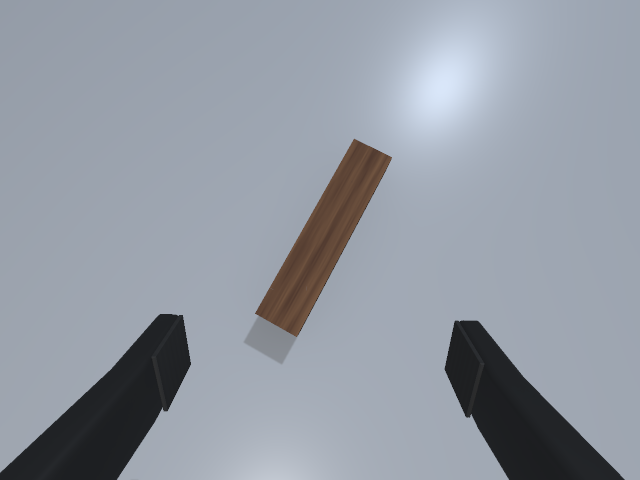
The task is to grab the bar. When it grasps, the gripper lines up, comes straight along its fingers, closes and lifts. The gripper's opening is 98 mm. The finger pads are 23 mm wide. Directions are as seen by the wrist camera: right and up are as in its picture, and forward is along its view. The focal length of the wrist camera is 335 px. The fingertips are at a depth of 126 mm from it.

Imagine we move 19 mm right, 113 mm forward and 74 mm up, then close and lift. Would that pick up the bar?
Yes

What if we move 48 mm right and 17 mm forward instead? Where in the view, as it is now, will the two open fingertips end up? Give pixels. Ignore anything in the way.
[316, 327] and [546, 332]

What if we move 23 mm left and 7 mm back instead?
[116, 345] and [392, 351]

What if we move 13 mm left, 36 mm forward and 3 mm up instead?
[189, 312] and [393, 316]

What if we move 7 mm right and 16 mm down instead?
[205, 382] and [466, 388]

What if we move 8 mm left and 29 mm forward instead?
[194, 321] and [407, 325]

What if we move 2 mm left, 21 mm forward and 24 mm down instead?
[203, 379] and [426, 384]

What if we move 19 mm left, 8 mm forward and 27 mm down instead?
[149, 401] and [394, 406]

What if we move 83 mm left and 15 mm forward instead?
[5, 329] and [238, 334]
